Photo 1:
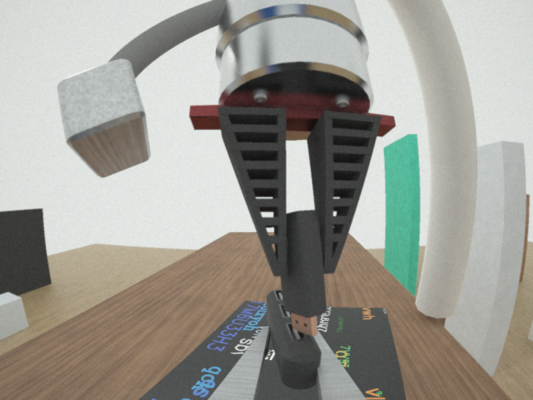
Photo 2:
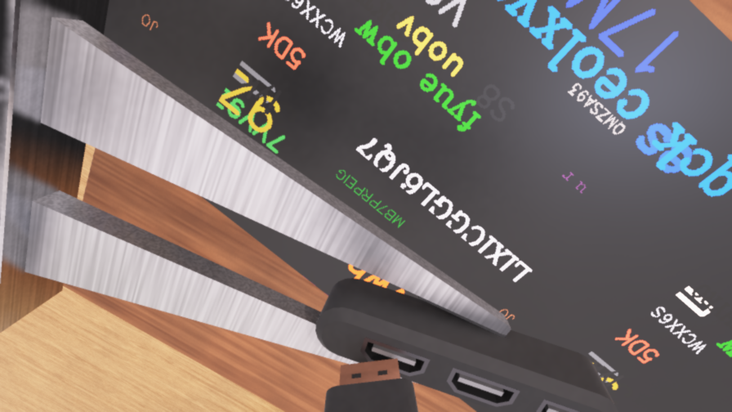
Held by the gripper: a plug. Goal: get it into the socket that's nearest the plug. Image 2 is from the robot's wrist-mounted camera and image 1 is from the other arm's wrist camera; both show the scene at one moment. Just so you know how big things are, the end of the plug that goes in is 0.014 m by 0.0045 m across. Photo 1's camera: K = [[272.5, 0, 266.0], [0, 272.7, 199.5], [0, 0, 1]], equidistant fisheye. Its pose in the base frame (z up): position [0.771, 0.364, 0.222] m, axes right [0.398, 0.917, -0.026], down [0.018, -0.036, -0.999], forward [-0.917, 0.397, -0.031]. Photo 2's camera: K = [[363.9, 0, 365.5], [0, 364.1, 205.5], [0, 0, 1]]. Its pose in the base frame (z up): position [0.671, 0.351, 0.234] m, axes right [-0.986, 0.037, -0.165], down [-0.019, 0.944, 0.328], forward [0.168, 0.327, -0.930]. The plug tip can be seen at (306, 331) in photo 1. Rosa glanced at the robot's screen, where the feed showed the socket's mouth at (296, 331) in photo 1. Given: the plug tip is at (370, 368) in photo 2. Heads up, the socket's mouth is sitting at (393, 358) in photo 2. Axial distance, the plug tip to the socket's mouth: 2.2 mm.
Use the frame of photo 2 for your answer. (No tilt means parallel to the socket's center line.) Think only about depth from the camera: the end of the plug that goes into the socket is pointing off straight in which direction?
Away from the camera

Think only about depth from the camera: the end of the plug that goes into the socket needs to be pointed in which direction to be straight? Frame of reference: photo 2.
Toward the camera

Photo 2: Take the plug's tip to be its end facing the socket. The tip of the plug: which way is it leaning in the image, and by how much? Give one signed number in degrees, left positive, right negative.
11°

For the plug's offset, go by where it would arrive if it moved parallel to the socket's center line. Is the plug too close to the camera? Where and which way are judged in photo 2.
No.

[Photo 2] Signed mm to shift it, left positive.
-5.2 mm

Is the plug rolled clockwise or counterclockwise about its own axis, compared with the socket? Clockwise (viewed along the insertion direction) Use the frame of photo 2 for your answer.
Counterclockwise

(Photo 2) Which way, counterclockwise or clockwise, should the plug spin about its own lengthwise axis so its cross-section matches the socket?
Clockwise
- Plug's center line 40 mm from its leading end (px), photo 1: (297, 237)
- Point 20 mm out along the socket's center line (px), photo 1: (297, 289)
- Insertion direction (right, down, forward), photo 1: [0.00, 1.00, 0.03]
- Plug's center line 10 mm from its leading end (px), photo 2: (371, 402)
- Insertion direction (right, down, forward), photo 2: [0.17, -0.35, 0.92]
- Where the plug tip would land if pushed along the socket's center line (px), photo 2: (371, 361)
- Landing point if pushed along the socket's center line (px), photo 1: (306, 335)
